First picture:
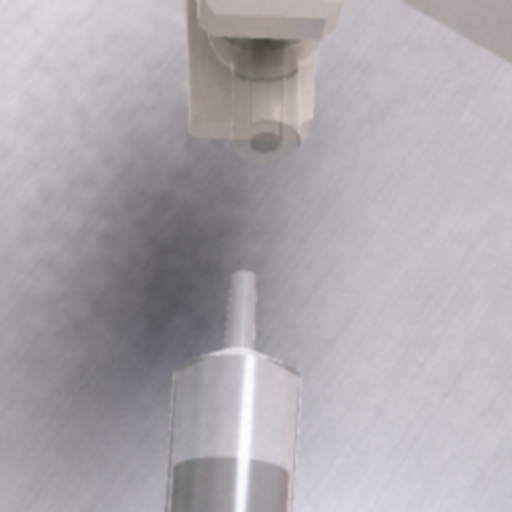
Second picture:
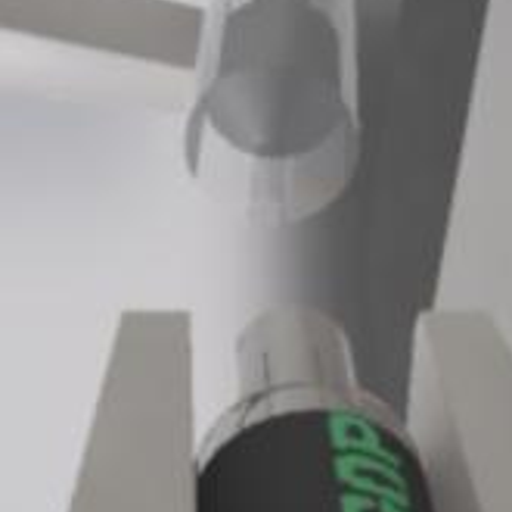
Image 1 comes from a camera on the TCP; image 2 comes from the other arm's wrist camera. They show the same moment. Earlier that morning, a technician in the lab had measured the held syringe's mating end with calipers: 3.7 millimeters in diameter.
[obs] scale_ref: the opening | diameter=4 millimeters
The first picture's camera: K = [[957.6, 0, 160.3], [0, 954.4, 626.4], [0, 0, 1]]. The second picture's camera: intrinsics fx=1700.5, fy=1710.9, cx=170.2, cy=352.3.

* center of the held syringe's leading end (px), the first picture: (243, 276)
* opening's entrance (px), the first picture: (265, 142)
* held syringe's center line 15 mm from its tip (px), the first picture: (236, 398)
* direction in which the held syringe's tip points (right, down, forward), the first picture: [0.07, -1.00, 0.07]
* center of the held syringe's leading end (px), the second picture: (266, 213)
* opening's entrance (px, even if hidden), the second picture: (291, 357)
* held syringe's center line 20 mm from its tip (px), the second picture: (273, 109)
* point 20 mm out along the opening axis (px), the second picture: (276, 233)
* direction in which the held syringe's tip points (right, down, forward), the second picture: [-0.08, 0.54, -0.84]
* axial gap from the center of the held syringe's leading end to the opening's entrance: 18 mm
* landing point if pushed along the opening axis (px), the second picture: (278, 326)
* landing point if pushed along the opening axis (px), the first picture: (245, 136)
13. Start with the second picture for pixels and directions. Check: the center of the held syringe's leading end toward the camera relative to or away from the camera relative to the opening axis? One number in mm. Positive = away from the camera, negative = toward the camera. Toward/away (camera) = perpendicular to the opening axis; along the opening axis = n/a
-3
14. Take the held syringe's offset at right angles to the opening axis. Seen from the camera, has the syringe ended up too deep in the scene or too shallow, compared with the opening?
Too shallow
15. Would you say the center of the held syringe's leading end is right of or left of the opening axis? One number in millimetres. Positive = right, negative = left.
-1
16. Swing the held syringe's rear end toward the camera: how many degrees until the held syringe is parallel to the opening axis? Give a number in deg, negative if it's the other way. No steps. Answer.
-2
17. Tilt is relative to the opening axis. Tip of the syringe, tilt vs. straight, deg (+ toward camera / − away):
-2°
